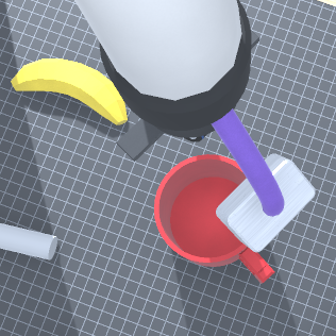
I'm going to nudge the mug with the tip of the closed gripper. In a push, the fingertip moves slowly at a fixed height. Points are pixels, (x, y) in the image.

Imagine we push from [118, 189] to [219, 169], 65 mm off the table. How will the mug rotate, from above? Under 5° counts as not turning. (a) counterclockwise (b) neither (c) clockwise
c
